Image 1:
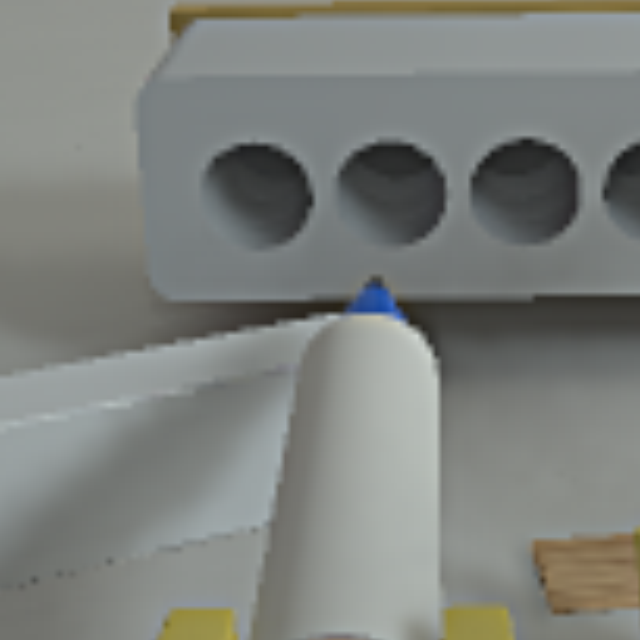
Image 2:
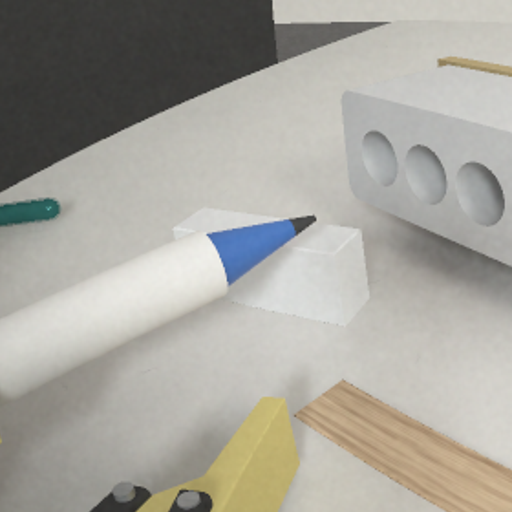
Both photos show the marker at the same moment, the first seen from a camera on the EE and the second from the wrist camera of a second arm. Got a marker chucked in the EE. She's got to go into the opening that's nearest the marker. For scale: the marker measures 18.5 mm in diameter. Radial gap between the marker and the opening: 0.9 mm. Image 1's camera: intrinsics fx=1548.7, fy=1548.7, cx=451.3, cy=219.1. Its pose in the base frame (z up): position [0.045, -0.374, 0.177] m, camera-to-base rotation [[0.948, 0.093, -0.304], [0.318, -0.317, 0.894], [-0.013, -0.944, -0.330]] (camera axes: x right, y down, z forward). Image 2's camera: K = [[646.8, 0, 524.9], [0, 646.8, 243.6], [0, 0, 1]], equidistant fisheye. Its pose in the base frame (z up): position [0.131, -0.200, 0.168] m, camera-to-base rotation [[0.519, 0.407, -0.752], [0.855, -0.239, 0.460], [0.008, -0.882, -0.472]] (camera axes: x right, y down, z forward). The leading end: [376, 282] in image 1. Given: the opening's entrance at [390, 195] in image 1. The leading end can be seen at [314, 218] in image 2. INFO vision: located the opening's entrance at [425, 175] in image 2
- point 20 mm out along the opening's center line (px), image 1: [387, 232]
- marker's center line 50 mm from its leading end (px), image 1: [363, 431]
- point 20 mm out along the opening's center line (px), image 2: [376, 194]
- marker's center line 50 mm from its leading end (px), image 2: [158, 286]
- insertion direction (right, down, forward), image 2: [0.64, -0.36, 0.68]
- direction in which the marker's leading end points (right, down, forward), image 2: [0.63, -0.36, 0.68]
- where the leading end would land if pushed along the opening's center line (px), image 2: [423, 174]
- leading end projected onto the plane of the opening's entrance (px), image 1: [385, 195]
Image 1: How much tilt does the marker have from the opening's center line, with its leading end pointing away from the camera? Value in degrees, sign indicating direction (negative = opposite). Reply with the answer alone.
-0.1
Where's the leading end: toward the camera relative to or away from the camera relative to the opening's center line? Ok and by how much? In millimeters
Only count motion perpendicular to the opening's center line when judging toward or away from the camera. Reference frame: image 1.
away, 0.1 mm
